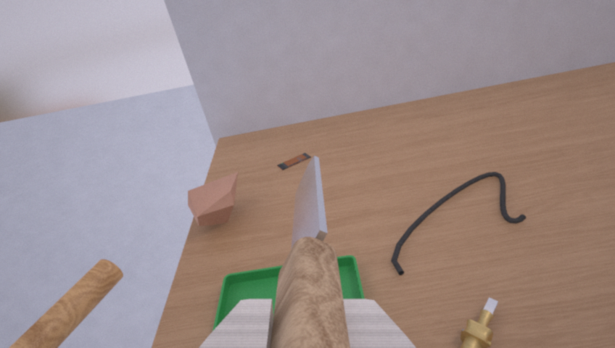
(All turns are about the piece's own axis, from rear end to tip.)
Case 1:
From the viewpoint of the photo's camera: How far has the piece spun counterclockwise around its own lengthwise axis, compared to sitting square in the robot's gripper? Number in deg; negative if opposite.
-25
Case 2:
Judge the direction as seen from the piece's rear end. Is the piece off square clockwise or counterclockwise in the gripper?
clockwise
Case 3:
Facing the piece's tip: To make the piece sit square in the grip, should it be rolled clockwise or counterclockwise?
clockwise
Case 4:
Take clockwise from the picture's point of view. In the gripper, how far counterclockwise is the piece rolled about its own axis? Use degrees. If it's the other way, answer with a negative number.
-25
